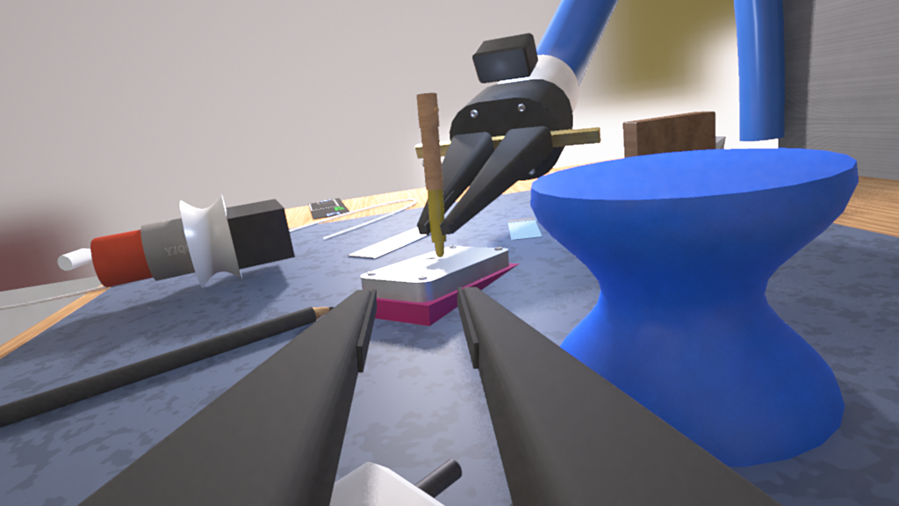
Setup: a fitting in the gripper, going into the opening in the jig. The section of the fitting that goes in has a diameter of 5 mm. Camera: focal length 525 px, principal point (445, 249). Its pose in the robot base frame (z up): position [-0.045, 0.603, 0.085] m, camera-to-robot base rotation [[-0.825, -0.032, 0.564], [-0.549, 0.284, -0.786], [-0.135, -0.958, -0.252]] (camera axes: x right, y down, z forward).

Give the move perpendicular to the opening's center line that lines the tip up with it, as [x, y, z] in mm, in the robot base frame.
[4.8, 2.3, 0.2]

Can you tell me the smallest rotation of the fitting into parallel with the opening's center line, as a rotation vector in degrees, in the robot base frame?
[0, 0, 0]

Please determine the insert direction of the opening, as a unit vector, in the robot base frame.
[0.00, 0.10, -0.99]

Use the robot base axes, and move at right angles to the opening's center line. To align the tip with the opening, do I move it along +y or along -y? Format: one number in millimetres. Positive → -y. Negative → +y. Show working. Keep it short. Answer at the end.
Move right ≈ -5.2 mm, along [-0.81, -0.59, -0.06]
Move to the far side ≈ 1.0 mm, along [0.59, -0.80, -0.08]
y: -5.2 × -0.59 + 1.0 × -0.8 = 2.3 mm
=> -2.3

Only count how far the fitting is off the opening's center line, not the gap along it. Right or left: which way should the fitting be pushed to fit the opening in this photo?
It should be pushed to the left.

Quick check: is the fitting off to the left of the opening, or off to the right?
It's off to the right.

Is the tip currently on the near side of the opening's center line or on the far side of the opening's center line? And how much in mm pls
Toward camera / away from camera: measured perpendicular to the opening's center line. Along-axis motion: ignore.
Hard to tell from this view: probably between 3.0 mm to the near side and 9.0 mm to the far side. I'd look again from closer, or from another side.

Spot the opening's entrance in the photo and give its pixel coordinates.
(430, 258)

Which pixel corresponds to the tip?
(440, 256)

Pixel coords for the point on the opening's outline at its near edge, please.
(430, 259)

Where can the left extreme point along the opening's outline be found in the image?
(425, 259)

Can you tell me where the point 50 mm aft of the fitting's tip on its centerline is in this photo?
(432, 159)

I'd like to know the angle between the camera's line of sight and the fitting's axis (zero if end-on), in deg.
80°

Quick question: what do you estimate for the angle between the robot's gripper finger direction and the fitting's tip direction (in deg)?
70°

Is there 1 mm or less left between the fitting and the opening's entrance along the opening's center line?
Yes

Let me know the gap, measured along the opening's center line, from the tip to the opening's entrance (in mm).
0.7 mm

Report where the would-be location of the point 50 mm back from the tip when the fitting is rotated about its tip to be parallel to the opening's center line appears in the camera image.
(432, 159)

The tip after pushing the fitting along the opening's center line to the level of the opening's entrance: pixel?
(440, 258)

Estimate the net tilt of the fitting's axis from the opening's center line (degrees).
0°
